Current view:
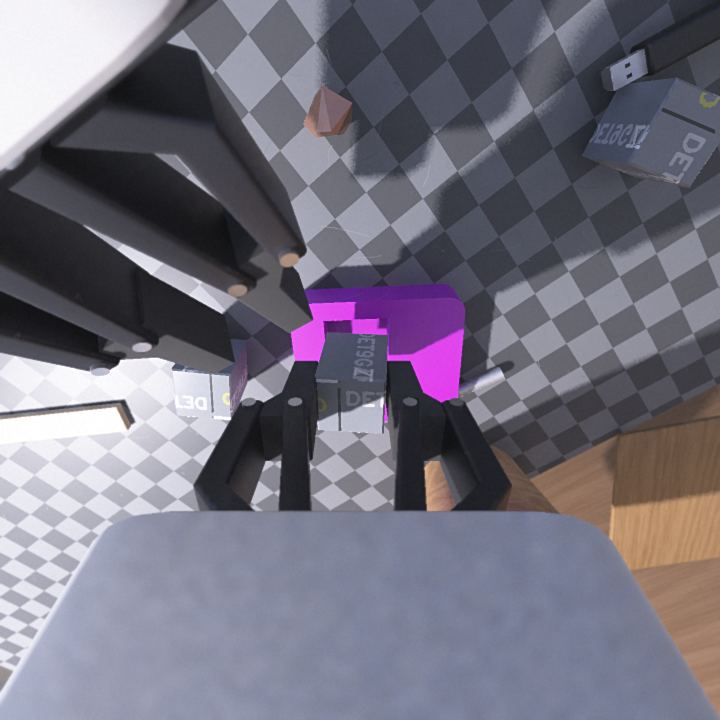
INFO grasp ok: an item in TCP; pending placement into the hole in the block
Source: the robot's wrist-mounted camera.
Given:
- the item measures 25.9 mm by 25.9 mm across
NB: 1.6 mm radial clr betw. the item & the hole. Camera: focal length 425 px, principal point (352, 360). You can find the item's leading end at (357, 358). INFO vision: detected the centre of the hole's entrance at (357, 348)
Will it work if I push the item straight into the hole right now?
Not yet. Tilt the item's tail end 5.1° to the right and 2.9° toward the viewer, pivoting on its leading end. Turn it 2.7° anticlockwise, as seen from its tail end. Move the item 1.7 mm away from the viewer. Then guide it straight in.
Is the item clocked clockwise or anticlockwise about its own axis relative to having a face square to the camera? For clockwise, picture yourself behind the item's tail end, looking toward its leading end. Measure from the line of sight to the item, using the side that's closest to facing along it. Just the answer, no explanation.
anticlockwise
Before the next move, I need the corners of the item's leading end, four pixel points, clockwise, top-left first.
(329, 332), (386, 335), (384, 382), (330, 379)
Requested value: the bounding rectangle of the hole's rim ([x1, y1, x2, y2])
[324, 318, 388, 375]
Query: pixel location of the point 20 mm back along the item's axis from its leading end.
(353, 384)
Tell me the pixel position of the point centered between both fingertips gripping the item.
(352, 381)
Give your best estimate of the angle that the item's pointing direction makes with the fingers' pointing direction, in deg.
5.8
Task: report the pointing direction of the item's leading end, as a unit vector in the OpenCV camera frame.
[0.09, -0.54, 0.84]
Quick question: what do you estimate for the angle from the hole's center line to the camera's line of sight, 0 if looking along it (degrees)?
28.1
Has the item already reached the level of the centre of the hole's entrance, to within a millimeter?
no
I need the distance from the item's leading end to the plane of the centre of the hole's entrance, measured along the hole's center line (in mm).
12.4
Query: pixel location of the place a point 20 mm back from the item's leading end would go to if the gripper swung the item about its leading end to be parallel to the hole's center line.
(358, 382)
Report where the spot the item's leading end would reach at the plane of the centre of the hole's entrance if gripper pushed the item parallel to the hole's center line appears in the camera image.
(357, 345)
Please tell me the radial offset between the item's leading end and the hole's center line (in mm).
1.7
